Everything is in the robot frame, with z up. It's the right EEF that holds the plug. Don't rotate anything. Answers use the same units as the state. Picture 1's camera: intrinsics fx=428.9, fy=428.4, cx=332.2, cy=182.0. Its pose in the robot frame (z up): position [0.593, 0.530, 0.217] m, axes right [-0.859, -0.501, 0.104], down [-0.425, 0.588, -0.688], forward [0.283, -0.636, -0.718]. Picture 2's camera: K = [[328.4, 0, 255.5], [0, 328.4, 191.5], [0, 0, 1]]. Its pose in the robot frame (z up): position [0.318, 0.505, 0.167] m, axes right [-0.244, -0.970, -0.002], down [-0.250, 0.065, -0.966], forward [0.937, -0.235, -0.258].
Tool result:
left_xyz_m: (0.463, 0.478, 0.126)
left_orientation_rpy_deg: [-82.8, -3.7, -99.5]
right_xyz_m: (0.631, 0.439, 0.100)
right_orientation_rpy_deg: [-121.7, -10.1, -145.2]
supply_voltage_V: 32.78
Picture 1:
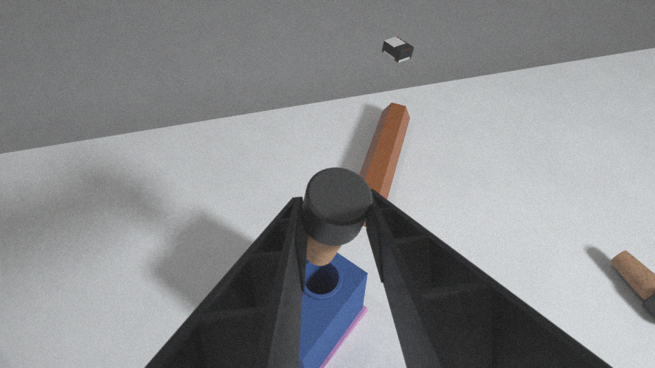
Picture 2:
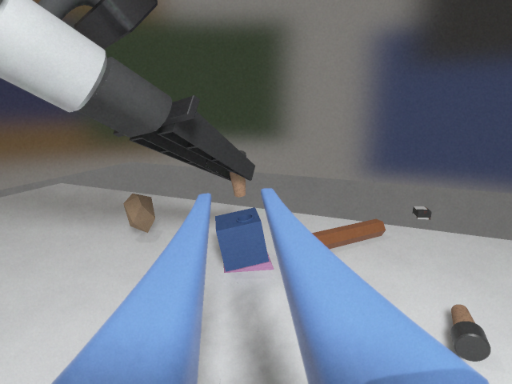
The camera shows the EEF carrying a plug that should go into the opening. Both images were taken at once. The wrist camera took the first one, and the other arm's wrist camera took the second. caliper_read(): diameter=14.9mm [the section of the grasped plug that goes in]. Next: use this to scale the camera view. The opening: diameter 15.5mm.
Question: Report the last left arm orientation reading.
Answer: [-82.8, -3.7, -99.5]
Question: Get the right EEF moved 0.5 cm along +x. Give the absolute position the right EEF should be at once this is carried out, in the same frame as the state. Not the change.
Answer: (0.636, 0.439, 0.100)
